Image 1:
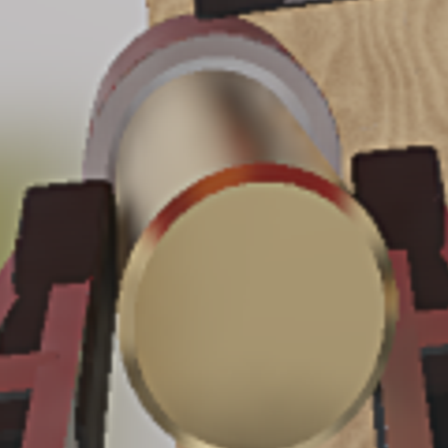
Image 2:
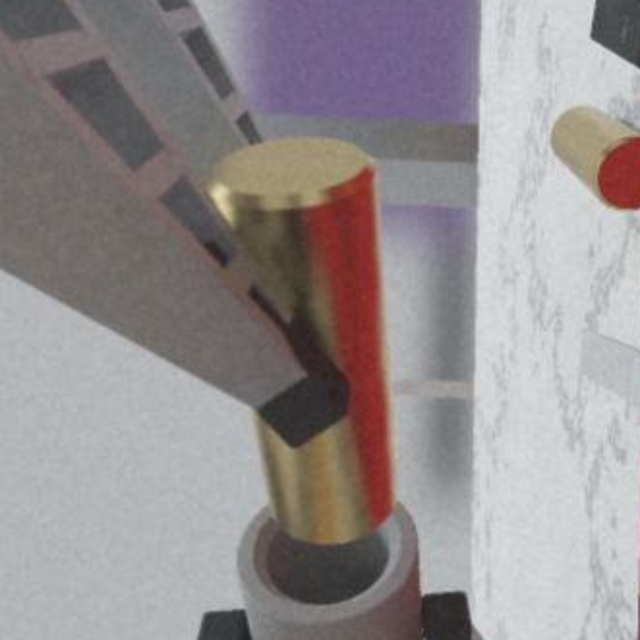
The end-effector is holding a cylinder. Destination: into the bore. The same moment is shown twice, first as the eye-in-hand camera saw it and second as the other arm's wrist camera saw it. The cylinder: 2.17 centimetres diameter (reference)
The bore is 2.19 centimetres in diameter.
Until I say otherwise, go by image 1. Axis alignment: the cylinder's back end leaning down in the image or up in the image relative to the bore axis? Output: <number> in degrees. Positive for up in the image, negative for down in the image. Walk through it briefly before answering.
Tip at (210, 165)
50 mm back along its center line: (249, 282)
If it were straight, that would be at (240, 282)
The difference has a component of 0.4 px down in the image
At about 12.98 px/mm, that's 0.4 / 12.98 = 0.0 mm
Its back end leans asin(0.0 / 50) = 0° that way
Answer: 0

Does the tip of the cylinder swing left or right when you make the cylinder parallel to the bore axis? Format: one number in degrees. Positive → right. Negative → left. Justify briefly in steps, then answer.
Tip at (210, 165)
50 mm back along its center line: (249, 282)
If it were straight, that would be at (240, 282)
The difference has a component of 8.8 px right
At about 12.1 px/mm, that's 8.8 / 12.1 = 0.7 mm
Its back end leans asin(0.7 / 50) = 1° that way, so its tip points left
Answer: 1

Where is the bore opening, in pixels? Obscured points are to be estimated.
(213, 167)

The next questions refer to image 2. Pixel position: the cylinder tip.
(334, 497)

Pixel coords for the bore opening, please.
(327, 543)

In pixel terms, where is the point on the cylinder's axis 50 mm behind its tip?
(299, 231)

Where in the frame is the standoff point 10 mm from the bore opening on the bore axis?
(321, 502)

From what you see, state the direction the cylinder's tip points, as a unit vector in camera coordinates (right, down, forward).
[0.05, 0.85, 0.53]

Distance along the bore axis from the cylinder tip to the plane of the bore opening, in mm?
10.3 mm

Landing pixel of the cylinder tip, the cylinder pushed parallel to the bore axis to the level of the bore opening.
(340, 540)

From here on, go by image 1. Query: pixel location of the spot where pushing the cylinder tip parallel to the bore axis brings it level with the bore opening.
(206, 149)
